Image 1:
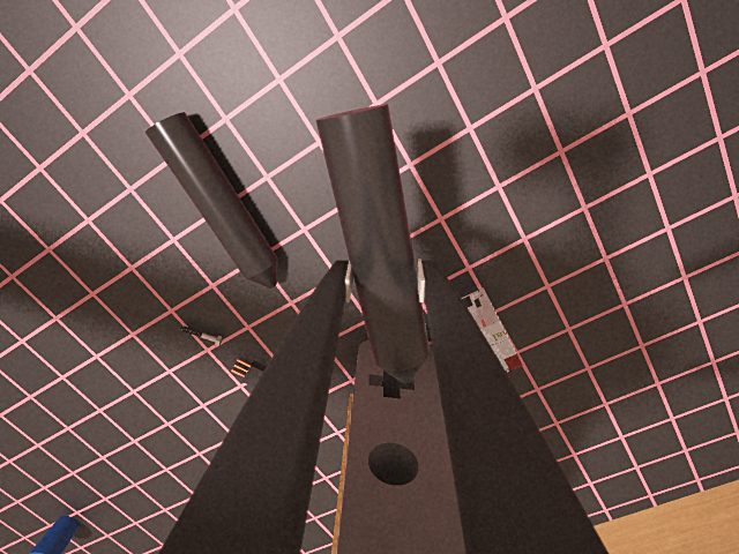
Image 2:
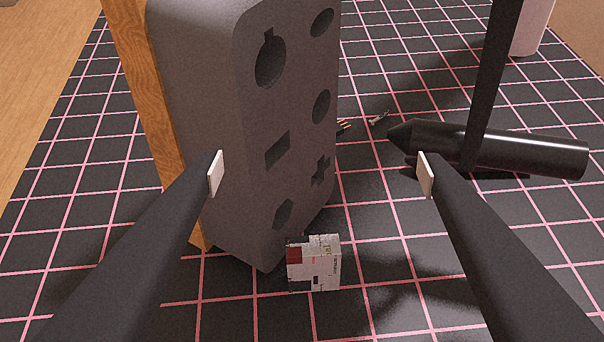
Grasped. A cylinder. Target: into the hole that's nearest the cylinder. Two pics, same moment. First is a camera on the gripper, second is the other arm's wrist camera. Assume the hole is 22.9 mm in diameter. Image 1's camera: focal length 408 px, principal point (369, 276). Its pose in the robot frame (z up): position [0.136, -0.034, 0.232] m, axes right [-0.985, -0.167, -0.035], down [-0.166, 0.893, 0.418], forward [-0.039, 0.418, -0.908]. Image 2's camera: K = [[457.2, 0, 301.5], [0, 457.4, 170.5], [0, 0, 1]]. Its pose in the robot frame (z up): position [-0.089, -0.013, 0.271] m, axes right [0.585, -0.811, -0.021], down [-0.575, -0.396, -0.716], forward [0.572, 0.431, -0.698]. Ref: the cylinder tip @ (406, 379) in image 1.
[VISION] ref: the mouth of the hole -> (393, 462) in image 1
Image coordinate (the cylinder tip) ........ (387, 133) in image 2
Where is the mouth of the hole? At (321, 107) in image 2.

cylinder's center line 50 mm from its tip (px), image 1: (384, 270)
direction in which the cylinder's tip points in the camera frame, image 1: [0.20, 0.89, 0.41]
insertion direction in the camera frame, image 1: [-0.11, 0.90, 0.42]
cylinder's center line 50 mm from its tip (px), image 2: (475, 146)
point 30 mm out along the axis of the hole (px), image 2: (364, 122)
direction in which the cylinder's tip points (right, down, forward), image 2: [-0.97, -0.16, 0.21]
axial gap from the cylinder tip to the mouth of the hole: 45 mm
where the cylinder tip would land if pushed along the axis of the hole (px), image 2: (322, 110)
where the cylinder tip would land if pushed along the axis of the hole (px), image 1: (391, 457)
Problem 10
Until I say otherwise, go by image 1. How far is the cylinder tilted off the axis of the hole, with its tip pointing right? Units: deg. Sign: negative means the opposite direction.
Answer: 17
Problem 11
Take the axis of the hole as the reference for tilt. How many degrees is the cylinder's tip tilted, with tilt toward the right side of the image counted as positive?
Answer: 17°
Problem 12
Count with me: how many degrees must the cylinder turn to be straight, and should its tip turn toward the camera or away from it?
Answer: 4 degrees, toward the camera.
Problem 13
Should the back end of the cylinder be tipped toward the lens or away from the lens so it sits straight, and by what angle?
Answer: Away from the lens, 4°
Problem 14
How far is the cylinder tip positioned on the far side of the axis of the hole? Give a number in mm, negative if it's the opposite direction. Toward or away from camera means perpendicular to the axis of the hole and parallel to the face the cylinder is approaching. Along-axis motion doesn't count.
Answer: 3
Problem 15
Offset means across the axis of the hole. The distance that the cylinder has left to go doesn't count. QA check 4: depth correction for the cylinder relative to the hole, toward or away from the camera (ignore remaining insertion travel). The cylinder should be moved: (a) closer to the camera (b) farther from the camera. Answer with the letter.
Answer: a
